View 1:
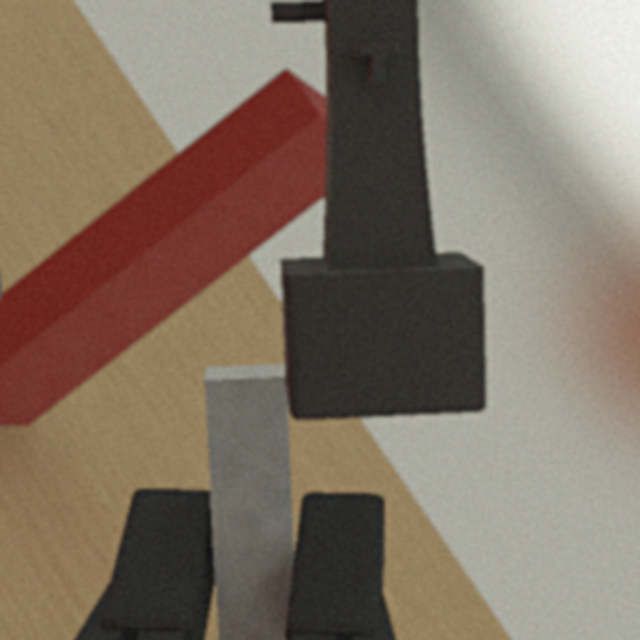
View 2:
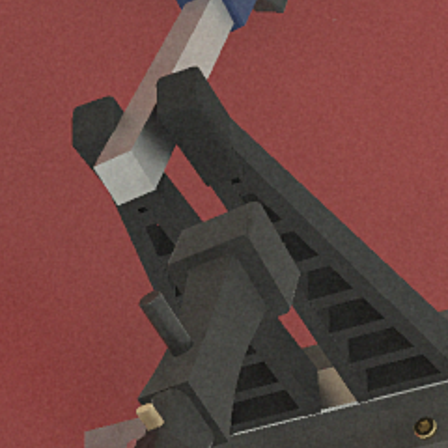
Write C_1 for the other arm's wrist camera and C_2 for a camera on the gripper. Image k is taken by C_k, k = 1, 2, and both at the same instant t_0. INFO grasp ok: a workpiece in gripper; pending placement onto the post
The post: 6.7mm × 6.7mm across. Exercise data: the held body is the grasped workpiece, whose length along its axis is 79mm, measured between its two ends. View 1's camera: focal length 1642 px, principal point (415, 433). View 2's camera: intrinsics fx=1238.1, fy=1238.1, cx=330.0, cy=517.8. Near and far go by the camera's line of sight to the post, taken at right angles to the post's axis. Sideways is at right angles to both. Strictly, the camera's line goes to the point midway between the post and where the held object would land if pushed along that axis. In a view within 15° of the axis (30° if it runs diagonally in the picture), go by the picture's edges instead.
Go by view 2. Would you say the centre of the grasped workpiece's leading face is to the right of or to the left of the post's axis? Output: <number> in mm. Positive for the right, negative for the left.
20

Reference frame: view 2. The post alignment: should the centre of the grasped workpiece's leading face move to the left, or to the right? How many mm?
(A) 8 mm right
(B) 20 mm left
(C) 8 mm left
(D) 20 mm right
B

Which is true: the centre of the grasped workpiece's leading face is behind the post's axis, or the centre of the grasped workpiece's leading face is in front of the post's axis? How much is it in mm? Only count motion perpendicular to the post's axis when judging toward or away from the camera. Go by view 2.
3 mm behind

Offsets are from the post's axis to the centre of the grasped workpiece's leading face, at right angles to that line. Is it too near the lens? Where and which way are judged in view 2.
No
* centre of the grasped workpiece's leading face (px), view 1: (382, 400)
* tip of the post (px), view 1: (245, 372)
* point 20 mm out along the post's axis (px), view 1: (233, 129)
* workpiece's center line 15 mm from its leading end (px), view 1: (375, 196)
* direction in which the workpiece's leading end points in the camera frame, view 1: [0.03, 0.98, 0.19]
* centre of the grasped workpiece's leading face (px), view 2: (240, 253)
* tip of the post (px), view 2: (124, 178)
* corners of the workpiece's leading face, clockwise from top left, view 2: (178, 231), (258, 198), (302, 274), (224, 304)
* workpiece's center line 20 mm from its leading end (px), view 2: (215, 326)
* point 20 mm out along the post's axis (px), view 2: (88, 248)
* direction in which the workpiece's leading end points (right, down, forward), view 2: [0.13, -0.67, 0.73]
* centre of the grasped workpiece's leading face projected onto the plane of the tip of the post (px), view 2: (241, 252)
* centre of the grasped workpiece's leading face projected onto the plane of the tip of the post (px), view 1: (382, 403)

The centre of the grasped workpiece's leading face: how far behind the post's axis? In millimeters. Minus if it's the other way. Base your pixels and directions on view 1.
-17

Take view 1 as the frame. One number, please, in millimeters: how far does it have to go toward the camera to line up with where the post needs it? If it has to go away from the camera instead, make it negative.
-17 mm

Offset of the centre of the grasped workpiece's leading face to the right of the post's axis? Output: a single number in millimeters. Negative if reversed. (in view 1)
11
